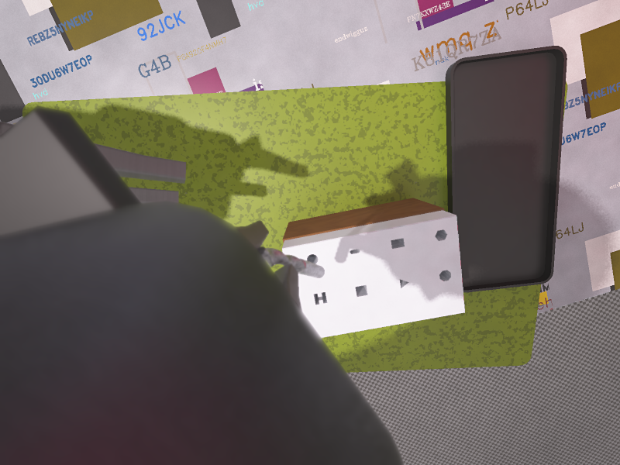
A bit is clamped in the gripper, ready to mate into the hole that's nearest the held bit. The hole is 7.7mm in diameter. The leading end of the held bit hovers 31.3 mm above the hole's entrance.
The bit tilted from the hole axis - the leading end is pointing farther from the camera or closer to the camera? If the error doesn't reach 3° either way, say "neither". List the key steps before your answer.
Leading end at (319, 272)
50 mm back along its center line: (285, 261)
If it were straight, that would be at (322, 313)
The difference has a component of 47.2 px closer to the camera
At about 2.19 px/mm, that's 47.2 / 2.19 = 21.6 mm
Its tail end leans asin(21.6 / 50) = 26° that way, so its leading end points farther from the camera
So: Farther
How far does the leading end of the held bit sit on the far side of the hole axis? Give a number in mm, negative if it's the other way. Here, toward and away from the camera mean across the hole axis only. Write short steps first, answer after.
Leading end at (319, 272), hole at (312, 259)
Gap along the axis ≈ 31.3 mm
Pushed straight in, it lands at (317, 255)
Its miss has a component of 3.4 px closer to the camera
Scale that way ≈ 1.39 px/mm
Offset = 3.4 / 1.39 = 2.4 mm
So: -2.4
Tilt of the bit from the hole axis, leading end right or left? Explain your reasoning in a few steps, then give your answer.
Leading end at (319, 272)
50 mm back along its center line: (285, 261)
If it were straight, that would be at (322, 313)
The difference has a component of 34.6 px left
At about 2.35 px/mm, that's 34.6 / 2.35 = 14.7 mm
Its tail end leans asin(14.7 / 50) = 17° that way, so its leading end points right
So: Right
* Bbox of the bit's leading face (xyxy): [314, 267, 323, 277]
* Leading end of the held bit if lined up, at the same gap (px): (312, 276)
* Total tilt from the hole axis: 31°
